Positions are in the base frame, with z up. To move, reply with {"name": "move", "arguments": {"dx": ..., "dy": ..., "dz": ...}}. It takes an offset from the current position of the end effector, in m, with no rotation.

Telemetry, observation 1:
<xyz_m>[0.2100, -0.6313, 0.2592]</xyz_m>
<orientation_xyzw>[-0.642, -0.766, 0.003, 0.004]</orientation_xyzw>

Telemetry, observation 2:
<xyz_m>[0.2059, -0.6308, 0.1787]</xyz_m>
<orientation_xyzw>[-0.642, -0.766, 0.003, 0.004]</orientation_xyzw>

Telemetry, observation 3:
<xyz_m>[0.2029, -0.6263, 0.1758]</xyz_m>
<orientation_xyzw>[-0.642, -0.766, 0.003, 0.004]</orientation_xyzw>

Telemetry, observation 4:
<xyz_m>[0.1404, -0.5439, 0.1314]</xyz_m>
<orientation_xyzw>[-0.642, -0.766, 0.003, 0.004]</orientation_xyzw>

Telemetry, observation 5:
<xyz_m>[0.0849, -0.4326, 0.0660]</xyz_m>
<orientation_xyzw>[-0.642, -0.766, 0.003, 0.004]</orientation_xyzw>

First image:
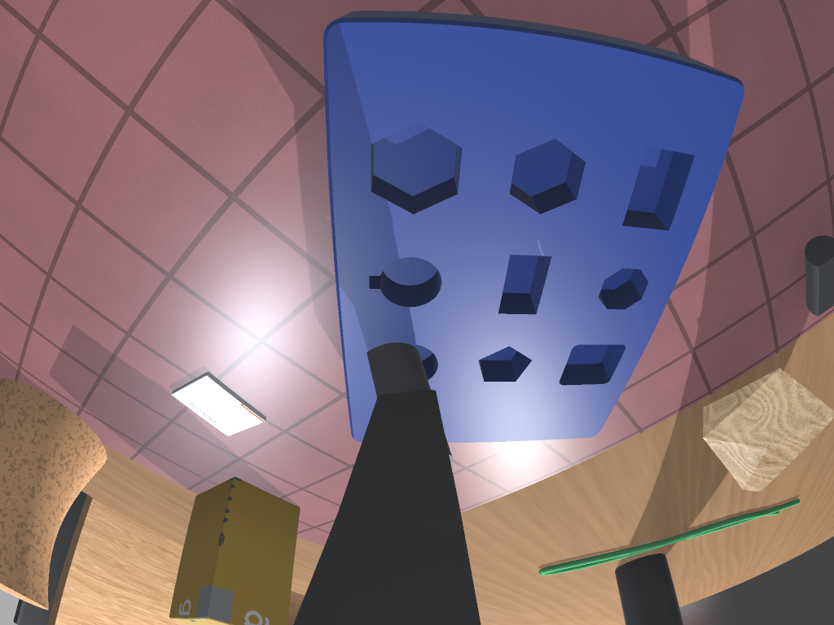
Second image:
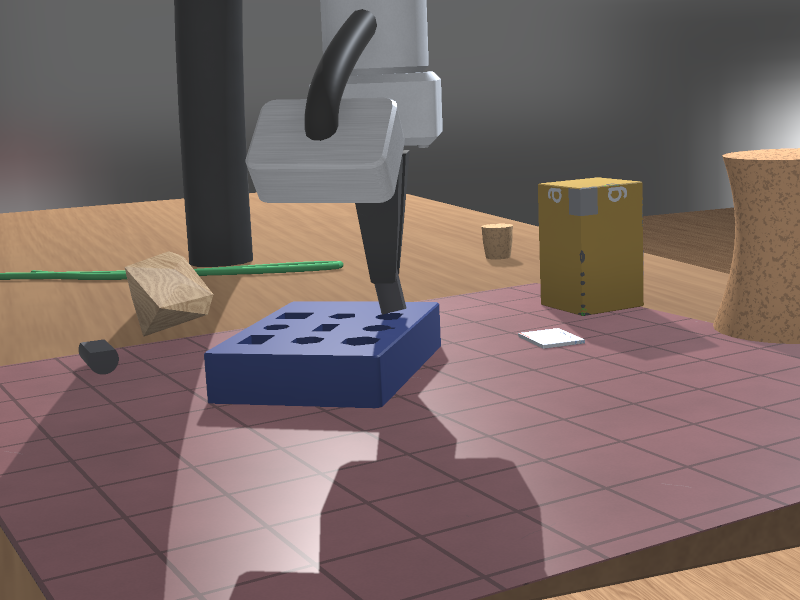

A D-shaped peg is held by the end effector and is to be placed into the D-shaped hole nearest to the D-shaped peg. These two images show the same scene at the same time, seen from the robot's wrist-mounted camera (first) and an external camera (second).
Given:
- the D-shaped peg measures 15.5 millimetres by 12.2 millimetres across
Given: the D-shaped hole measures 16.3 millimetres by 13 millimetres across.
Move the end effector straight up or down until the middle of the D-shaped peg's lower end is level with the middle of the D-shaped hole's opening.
{"name": "move", "arguments": {"dx": 0.0000, "dy": 0.0000, "dz": -0.0040}}
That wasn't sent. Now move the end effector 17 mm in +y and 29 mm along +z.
{"name": "move", "arguments": {"dx": 0.0000, "dy": 0.0170, "dz": 0.0290}}
